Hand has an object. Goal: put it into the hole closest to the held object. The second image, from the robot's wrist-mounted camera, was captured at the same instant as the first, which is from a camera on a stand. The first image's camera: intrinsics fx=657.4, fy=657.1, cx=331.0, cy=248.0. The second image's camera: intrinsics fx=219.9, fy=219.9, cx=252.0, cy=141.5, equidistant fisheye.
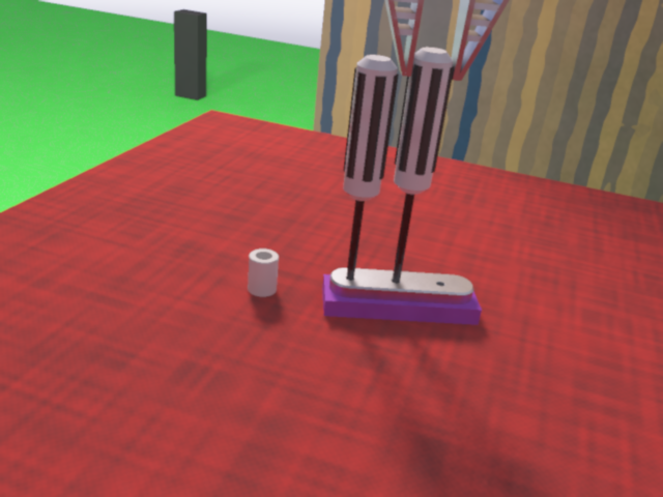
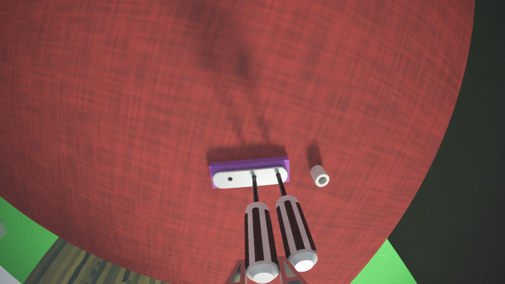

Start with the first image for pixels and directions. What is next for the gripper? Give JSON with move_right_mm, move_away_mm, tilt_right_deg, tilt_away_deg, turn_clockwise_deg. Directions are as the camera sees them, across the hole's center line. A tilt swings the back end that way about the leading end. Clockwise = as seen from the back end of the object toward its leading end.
{"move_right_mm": -0.1, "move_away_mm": 0.0, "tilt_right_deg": 0, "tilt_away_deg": 0, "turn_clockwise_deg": 0}
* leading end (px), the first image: (395, 280)
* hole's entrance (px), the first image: (395, 281)
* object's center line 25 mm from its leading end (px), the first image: (404, 231)
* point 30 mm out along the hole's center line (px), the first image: (405, 221)
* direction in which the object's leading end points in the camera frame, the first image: [-0.09, 0.88, 0.47]
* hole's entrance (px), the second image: (254, 177)
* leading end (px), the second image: (254, 177)
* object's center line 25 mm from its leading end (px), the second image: (255, 192)
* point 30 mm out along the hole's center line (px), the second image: (255, 196)
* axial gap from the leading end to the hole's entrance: 0.2 mm
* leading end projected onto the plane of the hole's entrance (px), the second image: (254, 177)
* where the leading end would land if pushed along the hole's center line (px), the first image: (395, 281)
